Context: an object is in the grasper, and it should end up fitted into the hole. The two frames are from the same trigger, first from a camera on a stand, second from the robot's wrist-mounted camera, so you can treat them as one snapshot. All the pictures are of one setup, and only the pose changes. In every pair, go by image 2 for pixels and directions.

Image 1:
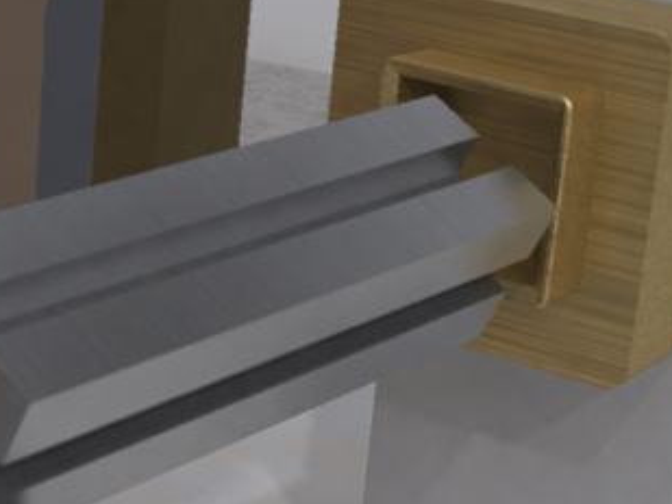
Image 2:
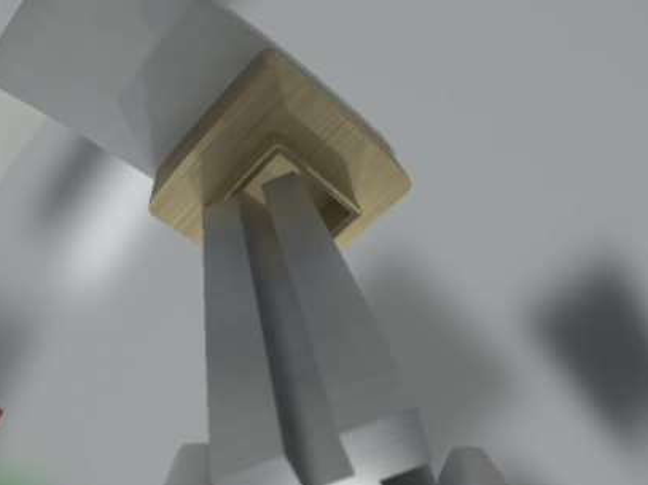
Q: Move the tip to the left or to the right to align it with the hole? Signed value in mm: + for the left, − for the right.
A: -5.4
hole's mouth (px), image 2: (282, 219)

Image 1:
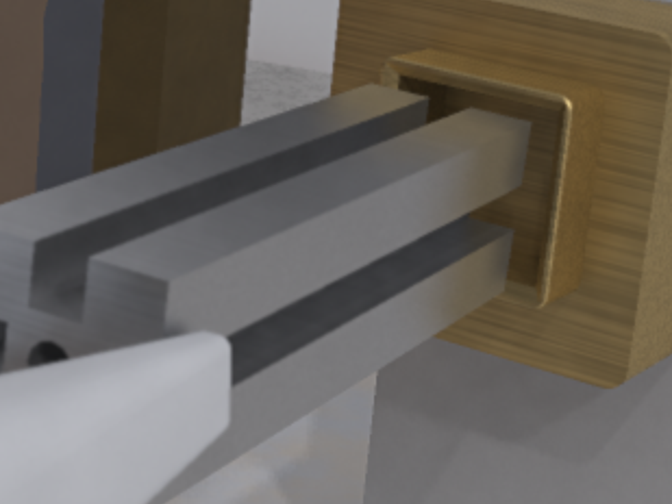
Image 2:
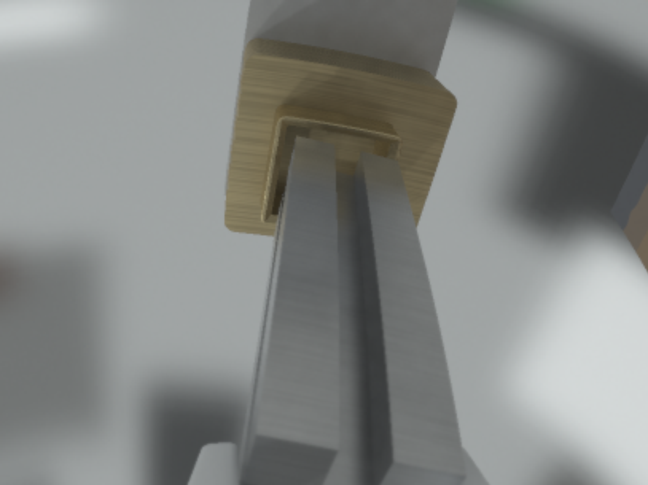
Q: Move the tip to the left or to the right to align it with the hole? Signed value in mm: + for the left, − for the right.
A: 0.6
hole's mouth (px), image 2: (330, 181)

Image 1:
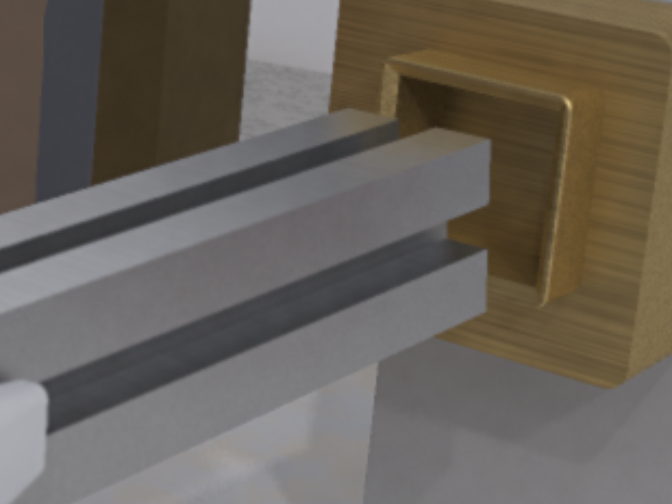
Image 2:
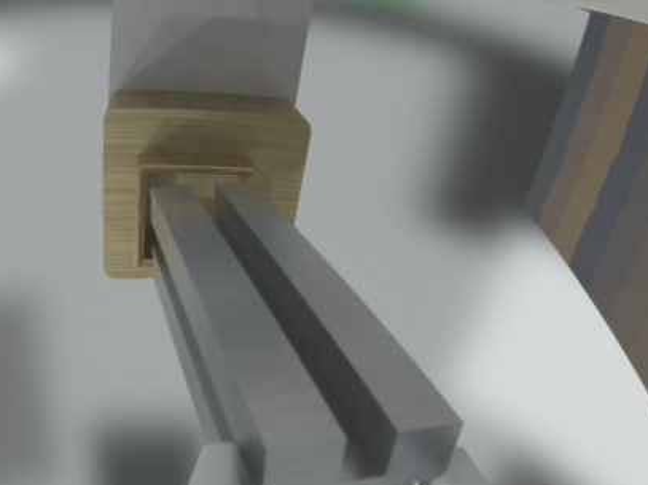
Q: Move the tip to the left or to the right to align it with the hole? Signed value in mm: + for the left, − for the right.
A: 1.6
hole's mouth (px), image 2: (194, 220)

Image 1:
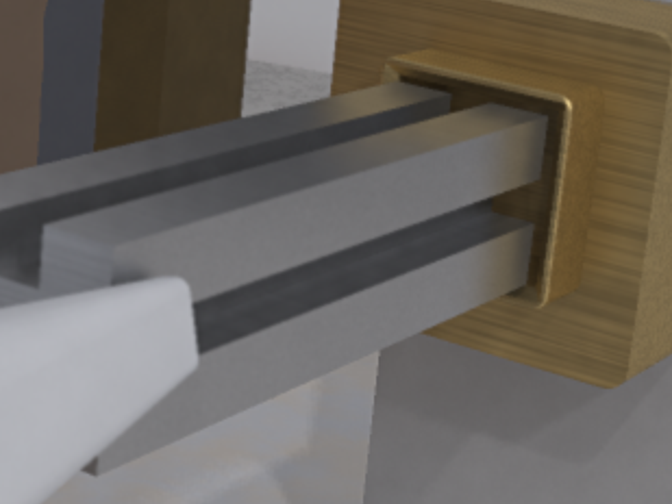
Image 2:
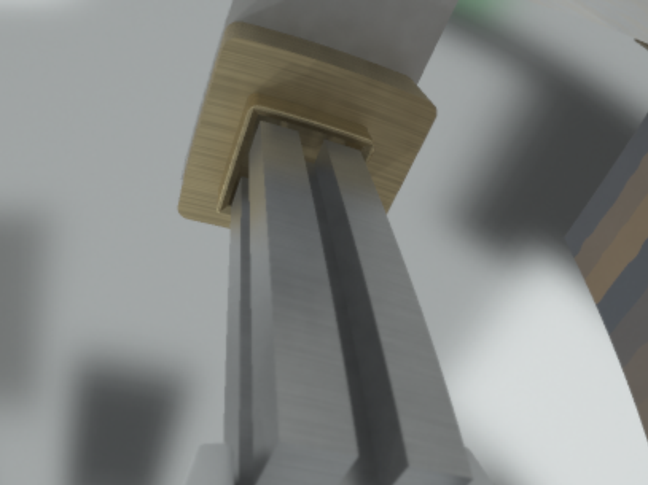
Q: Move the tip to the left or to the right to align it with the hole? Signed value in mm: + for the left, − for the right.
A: -0.1
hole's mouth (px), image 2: (294, 177)

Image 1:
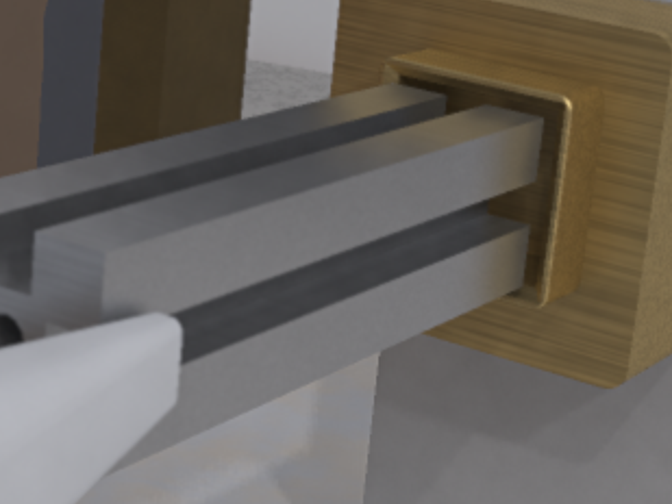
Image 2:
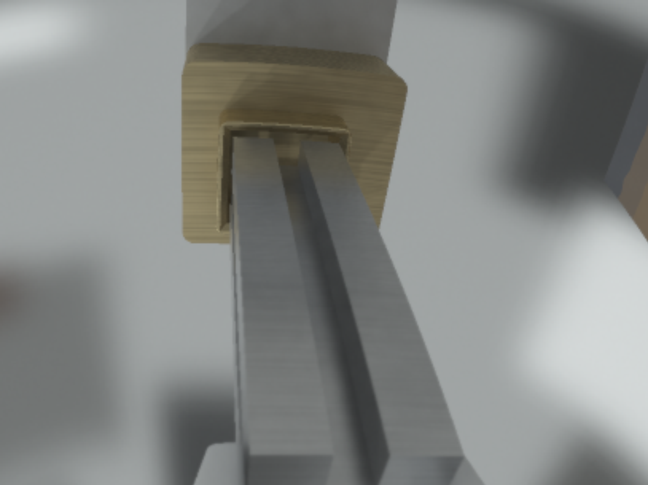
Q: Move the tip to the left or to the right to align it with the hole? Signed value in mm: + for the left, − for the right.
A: 0.0
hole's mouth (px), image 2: (281, 182)

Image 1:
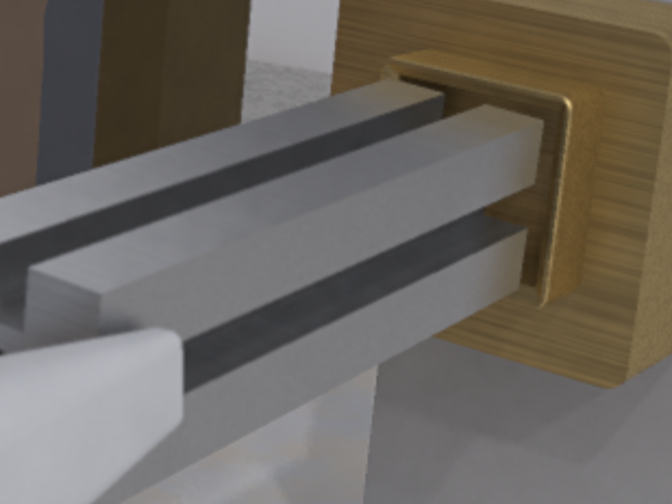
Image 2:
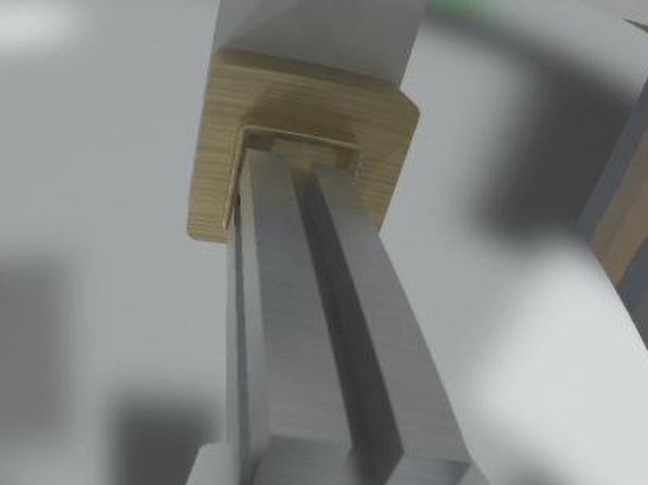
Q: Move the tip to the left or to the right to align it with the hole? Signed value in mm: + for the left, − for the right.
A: -2.7
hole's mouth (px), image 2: (291, 190)
